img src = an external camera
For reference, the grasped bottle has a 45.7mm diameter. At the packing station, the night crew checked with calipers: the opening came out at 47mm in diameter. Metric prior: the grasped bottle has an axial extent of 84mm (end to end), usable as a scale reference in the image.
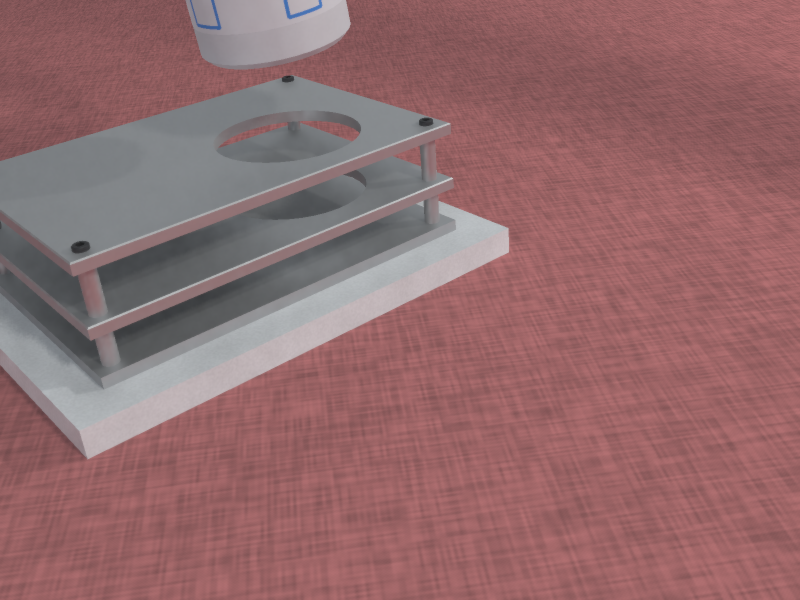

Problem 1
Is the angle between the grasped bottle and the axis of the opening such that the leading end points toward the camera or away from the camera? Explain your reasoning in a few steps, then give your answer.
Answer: If it were straight, the grasped bottle would be seen about 76° from end-on
It's seen about 74° from end-on
Its top leans 76 - 74 = 2° toward the camera, so its leading end points away from the camera
Answer: Away
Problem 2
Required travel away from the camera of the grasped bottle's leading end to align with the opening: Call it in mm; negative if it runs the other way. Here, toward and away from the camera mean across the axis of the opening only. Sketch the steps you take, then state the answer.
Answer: Leading end at (277, 43), opening at (287, 134)
Gap along the axis ≈ 29.4 mm
Pushed straight in, it lands at (290, 136)
Its miss has a component of 1.7 px toward the camera
Scale that way ≈ 1.06 px/mm
Offset = 1.7 / 1.06 = 1.6 mm
Answer: 1.6
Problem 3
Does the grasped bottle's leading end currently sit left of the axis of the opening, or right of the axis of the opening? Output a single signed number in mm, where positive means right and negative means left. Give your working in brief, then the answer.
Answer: Leading end at (277, 43), opening at (287, 134)
Gap along the axis ≈ 29.4 mm
Pushed straight in, it lands at (290, 136)
Its miss has a component of 2.3 px right
Scale that way ≈ 3.17 px/mm
Offset = 2.3 / 3.17 = 0.7 mm
Answer: 0.7
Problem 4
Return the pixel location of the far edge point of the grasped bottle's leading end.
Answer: (274, 24)
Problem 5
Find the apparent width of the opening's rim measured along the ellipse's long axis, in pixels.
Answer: 148 px
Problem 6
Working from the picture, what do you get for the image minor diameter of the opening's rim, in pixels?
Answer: 49 px
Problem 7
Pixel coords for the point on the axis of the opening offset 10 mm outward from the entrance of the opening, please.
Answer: (283, 104)
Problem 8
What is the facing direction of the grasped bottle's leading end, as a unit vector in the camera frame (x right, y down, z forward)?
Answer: [0.16, 0.83, 0.53]
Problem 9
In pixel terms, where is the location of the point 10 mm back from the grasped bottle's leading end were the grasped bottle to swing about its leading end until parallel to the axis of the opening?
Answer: (272, 9)
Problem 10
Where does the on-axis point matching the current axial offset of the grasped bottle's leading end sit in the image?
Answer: (274, 42)
